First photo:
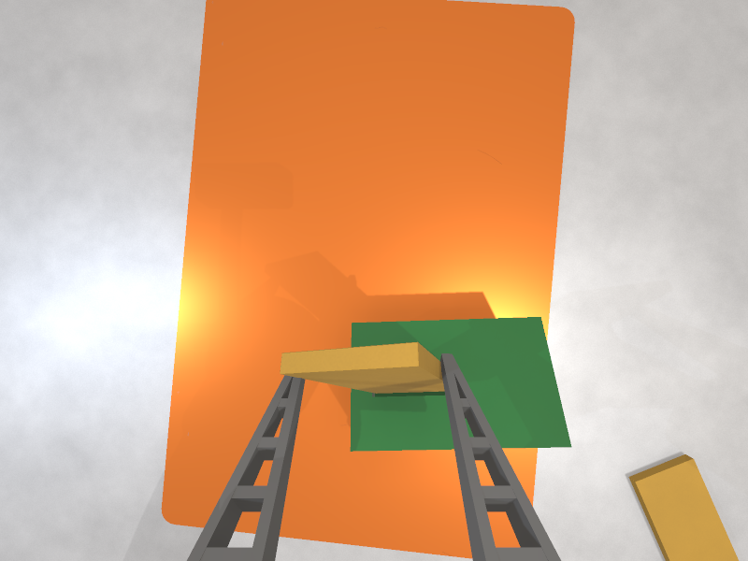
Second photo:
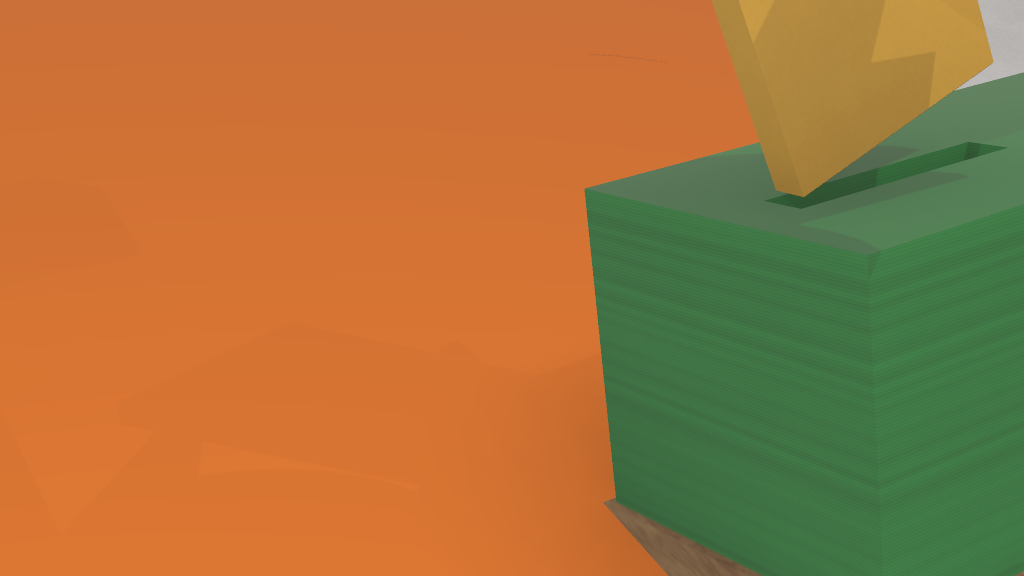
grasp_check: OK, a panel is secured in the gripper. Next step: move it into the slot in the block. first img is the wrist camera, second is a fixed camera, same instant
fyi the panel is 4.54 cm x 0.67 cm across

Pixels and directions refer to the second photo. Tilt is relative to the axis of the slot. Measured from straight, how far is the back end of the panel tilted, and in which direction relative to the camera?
13.2°, toward the camera

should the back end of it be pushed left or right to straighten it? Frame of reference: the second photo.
right

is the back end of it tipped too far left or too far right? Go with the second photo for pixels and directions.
left
